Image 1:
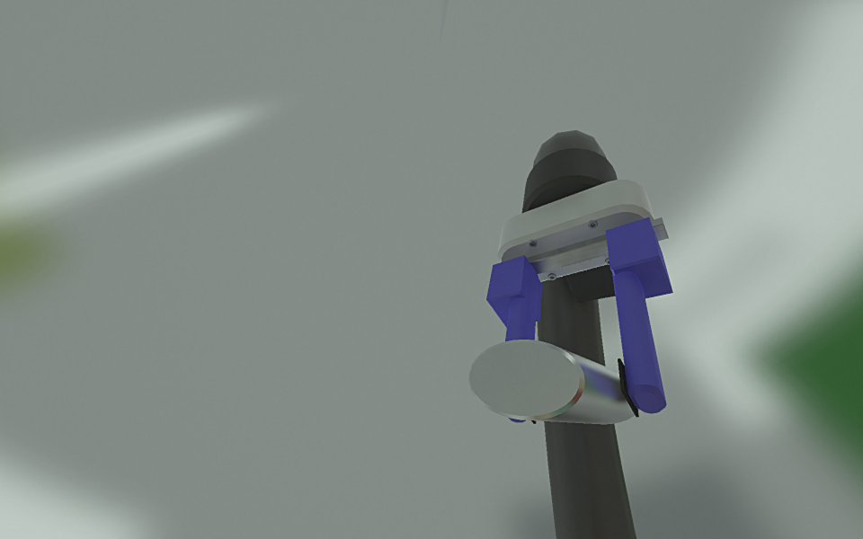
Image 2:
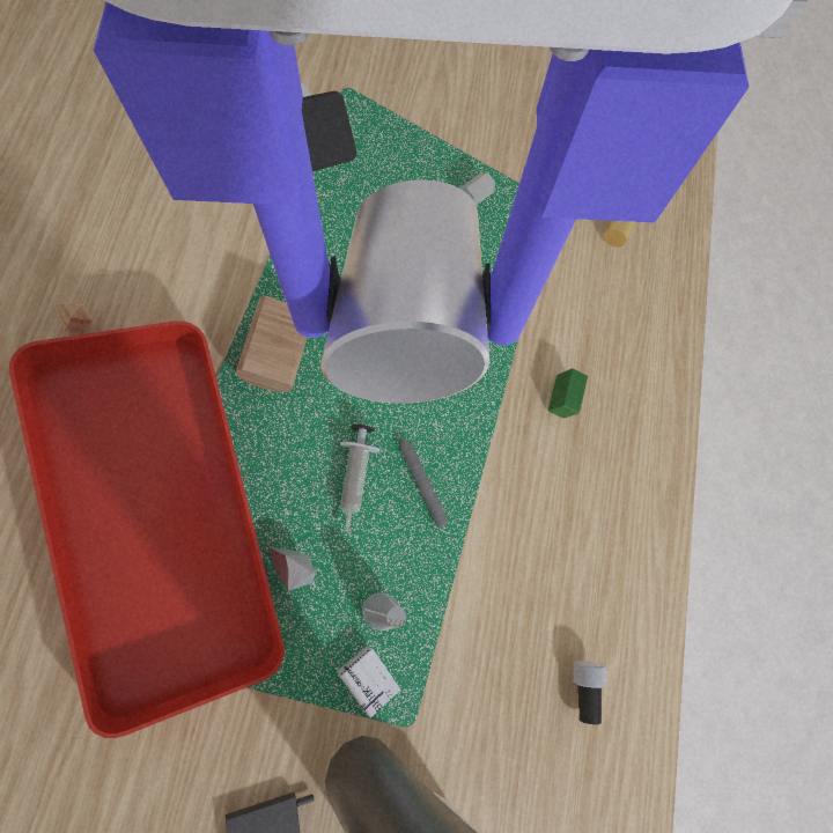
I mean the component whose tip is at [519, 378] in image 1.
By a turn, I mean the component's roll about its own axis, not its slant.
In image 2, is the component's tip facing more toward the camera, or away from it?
Away

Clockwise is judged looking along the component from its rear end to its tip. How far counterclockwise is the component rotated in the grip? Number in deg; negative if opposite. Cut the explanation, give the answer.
+9
